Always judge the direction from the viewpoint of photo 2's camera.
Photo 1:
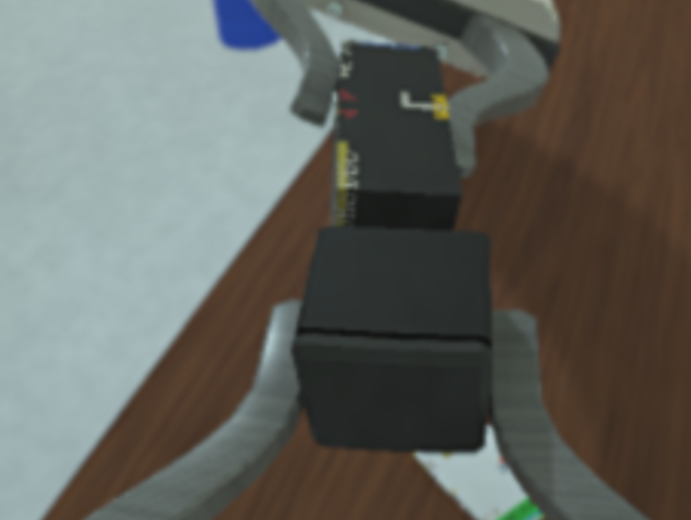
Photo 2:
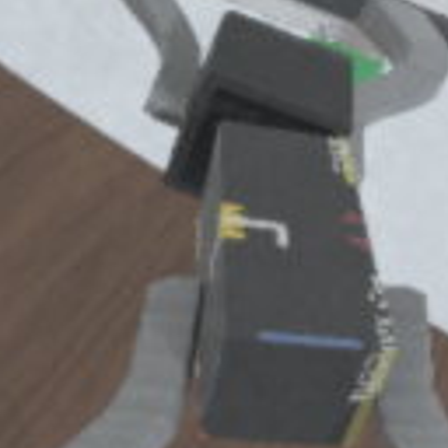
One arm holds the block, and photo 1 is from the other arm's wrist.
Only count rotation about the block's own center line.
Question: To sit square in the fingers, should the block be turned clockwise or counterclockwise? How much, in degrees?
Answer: 14 deg counterclockwise
